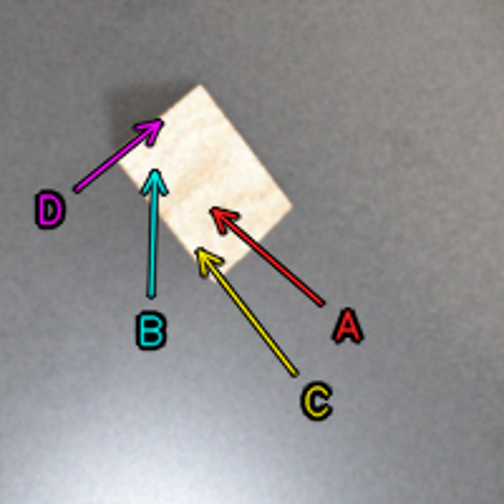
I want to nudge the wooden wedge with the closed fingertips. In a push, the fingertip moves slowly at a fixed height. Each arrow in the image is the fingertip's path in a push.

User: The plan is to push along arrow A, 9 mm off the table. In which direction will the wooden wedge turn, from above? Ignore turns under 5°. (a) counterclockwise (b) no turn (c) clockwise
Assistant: b
